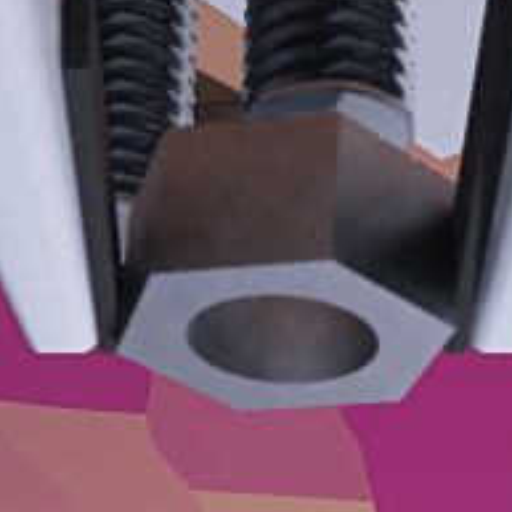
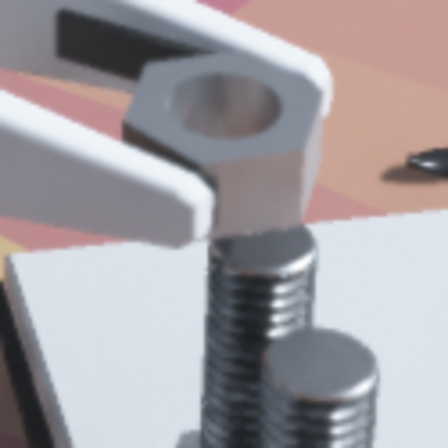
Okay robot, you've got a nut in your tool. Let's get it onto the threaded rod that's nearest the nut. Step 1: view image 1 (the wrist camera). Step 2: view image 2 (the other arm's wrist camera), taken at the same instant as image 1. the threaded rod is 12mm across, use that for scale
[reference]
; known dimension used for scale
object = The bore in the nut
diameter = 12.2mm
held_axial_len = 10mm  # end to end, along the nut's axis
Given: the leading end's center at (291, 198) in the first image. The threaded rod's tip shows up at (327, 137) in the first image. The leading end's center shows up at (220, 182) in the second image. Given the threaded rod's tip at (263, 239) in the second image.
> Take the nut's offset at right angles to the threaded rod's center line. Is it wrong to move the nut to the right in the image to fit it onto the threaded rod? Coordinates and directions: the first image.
No
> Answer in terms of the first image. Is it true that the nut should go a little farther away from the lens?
Yes
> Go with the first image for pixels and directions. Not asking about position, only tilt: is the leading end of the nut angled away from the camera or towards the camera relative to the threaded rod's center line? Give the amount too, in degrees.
Towards, 1°
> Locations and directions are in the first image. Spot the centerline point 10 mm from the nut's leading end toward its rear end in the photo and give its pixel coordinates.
(282, 338)
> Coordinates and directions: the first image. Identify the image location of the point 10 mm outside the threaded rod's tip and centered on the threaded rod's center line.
(324, 269)
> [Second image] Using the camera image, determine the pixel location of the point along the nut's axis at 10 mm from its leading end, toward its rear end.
(223, 106)
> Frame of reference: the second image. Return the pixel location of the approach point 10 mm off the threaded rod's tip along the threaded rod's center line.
(267, 163)
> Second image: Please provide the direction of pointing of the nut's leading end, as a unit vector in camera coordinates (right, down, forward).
[0.09, 0.85, 0.52]
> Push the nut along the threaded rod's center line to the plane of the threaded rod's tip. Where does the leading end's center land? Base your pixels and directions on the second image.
(217, 237)
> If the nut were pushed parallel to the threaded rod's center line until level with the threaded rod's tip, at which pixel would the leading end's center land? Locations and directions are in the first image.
(294, 100)
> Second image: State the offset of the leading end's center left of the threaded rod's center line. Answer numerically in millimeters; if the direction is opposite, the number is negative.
+4.9
